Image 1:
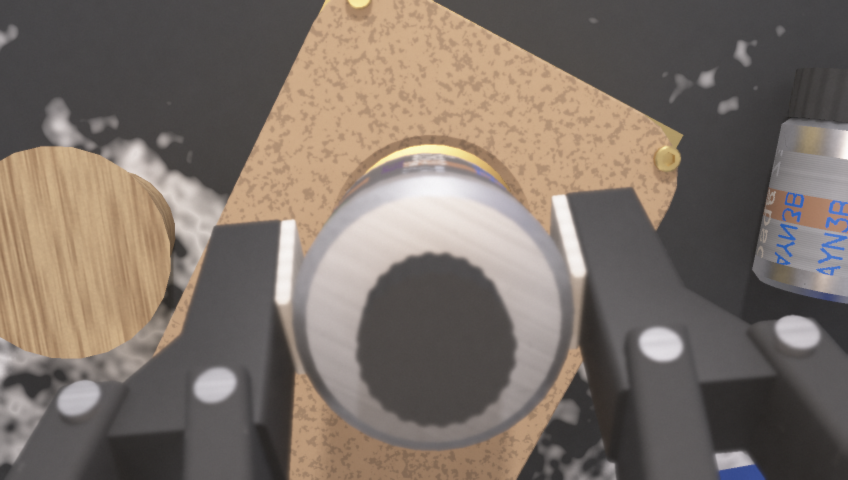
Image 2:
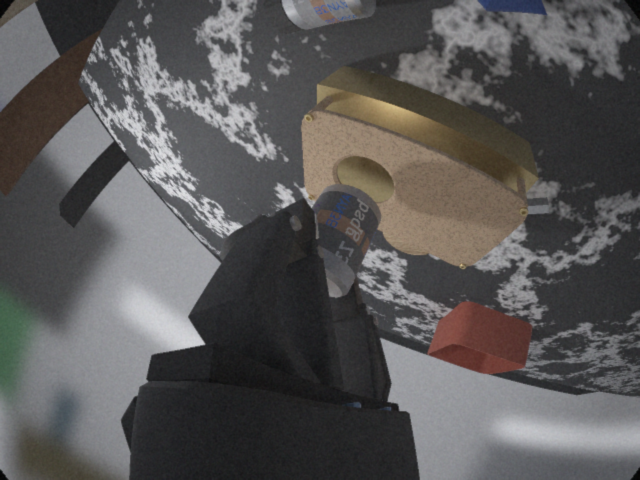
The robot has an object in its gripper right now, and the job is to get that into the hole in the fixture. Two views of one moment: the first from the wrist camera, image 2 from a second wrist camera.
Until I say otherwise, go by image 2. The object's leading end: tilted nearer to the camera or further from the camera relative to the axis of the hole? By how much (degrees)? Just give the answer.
nearer, 1 degree
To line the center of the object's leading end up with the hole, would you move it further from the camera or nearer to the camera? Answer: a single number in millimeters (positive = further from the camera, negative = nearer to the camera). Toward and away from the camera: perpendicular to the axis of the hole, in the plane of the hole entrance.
-1
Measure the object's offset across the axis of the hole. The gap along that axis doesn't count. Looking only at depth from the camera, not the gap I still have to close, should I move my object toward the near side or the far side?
Toward the near side.
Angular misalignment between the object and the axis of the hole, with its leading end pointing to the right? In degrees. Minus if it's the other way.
-1
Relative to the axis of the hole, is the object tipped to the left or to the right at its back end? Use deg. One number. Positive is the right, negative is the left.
1
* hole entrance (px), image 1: [431, 237]
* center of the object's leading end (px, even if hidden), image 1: [427, 251]
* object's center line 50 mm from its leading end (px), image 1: [434, 328]
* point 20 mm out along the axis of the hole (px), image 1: [435, 256]
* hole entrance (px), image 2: [363, 183]
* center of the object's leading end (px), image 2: [351, 205]
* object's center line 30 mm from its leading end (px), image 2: [327, 250]
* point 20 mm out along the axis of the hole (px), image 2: [350, 207]
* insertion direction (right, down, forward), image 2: [0.46, -0.78, 0.42]
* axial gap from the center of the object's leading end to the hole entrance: 18 mm
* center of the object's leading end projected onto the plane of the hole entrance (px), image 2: [363, 184]
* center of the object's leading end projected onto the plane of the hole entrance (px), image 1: [424, 235]
